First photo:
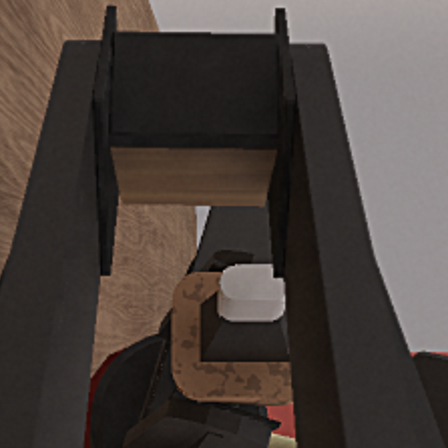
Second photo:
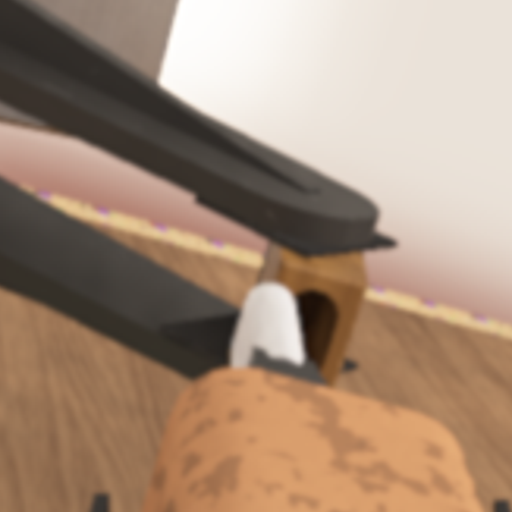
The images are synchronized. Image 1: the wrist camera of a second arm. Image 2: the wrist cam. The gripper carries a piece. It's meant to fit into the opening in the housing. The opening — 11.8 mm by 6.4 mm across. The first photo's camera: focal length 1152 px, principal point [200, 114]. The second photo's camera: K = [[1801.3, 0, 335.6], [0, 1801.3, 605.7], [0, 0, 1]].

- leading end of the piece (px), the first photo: [256, 282]
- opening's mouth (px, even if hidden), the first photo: [193, 161]
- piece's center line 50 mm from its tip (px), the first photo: [245, 330]
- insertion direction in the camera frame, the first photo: [0.01, -0.34, -0.94]
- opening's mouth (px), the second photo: [305, 336]
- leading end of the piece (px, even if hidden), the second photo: [261, 330]
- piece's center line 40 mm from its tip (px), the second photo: [278, 483]
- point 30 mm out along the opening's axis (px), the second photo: [310, 429]
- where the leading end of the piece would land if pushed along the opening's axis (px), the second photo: [262, 248]
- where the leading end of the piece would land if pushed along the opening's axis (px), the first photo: [270, 228]
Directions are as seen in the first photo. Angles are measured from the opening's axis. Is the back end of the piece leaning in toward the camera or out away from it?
away
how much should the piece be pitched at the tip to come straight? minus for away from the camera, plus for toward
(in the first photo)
-2°
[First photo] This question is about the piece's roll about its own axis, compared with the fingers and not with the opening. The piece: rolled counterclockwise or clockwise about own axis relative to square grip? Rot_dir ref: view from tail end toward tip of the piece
clockwise
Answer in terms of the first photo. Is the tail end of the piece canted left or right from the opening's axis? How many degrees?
right, 1°
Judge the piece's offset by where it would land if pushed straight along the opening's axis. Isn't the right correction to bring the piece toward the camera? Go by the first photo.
No
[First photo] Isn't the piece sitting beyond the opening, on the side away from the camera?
No
